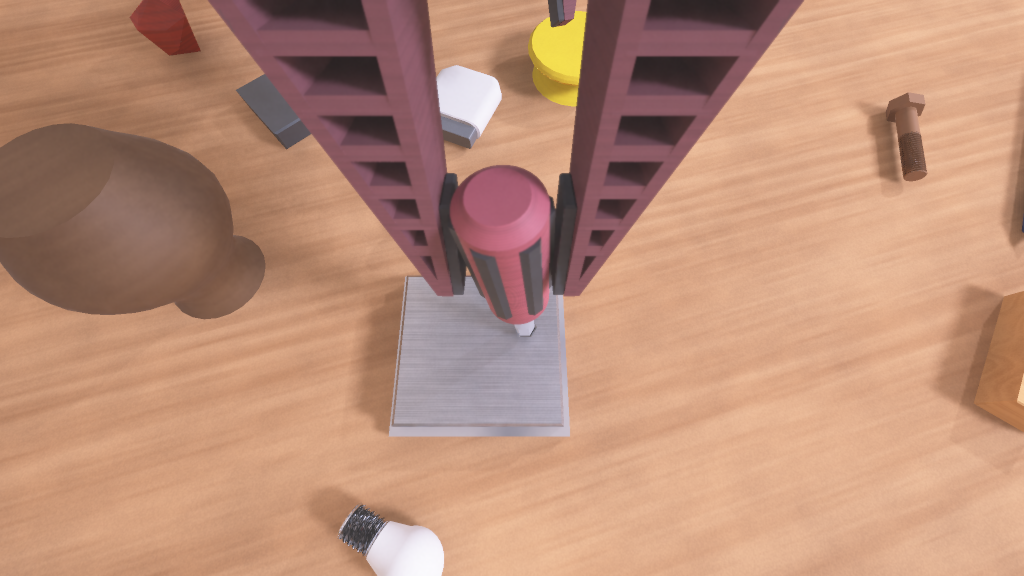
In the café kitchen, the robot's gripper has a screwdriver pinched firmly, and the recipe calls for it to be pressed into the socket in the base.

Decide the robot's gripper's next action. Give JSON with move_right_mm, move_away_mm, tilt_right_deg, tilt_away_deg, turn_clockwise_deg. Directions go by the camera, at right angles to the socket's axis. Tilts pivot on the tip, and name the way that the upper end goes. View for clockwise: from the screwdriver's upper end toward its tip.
{"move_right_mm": 0.3, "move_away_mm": 1.0, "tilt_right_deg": 5, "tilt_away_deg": 1, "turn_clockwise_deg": 0}
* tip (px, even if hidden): (524, 327)
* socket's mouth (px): (525, 327)
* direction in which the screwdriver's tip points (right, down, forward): [0.09, 0.36, 0.93]
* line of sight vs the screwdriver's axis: 16°
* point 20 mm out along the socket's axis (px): (527, 311)
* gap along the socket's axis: 3.4 mm
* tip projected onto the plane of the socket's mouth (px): (524, 329)
